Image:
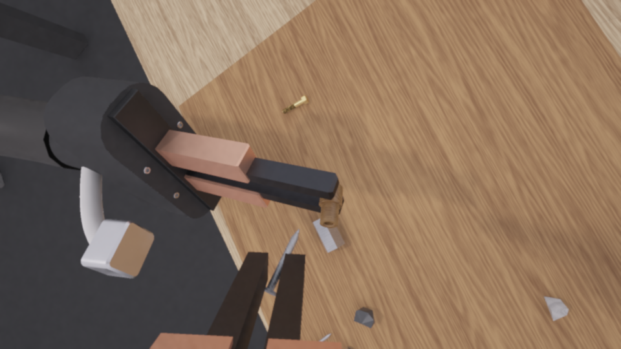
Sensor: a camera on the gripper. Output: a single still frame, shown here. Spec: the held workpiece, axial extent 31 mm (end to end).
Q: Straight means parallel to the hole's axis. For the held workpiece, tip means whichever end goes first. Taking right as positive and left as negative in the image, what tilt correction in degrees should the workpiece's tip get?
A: -17°

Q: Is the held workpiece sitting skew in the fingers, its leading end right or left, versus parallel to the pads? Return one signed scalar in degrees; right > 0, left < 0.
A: 21

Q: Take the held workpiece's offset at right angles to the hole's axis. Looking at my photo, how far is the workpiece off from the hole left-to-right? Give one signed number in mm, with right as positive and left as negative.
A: -14.8 mm

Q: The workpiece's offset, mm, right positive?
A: -14.8 mm

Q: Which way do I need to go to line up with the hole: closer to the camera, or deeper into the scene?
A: Deeper into the scene.

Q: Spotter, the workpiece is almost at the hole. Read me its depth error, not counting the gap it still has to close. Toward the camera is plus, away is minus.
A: +22.2 mm

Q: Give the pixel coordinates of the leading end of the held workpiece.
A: [299, 229]

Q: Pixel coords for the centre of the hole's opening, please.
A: [328, 224]

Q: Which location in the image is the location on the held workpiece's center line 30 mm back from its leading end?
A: [269, 289]

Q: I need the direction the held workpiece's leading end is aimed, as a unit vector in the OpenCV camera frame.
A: [0.40, -0.78, 0.48]

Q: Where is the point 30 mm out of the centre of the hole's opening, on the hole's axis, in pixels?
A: [323, 278]

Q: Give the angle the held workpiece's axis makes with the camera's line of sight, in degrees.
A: 71 deg

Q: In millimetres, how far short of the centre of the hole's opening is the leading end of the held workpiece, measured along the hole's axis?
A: 13.7 mm

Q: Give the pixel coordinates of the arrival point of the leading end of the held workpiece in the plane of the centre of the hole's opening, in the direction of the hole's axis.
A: [303, 203]
